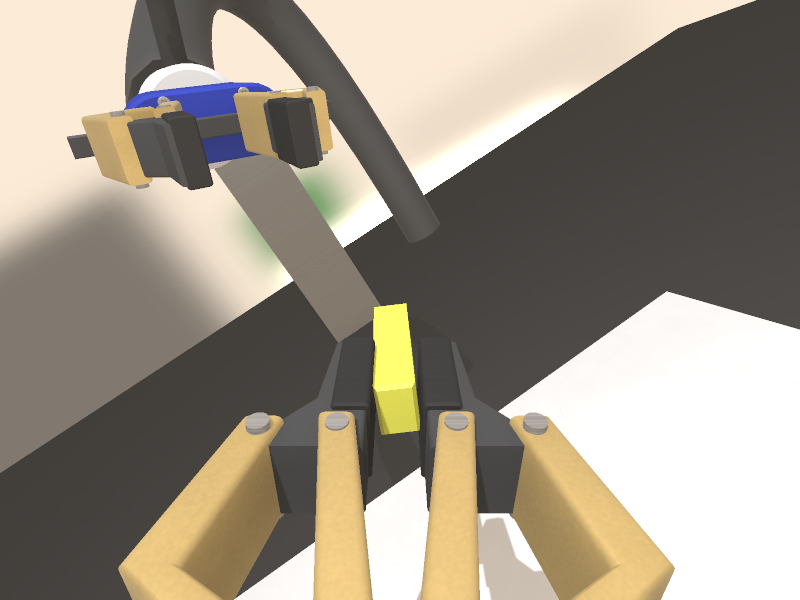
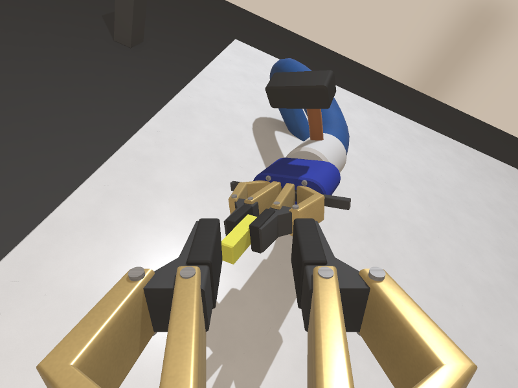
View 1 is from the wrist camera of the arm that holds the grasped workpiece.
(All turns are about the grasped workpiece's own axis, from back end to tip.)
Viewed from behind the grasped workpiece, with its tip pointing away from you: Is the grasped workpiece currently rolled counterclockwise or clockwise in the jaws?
Counterclockwise
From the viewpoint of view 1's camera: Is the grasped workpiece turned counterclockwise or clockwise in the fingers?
Counterclockwise
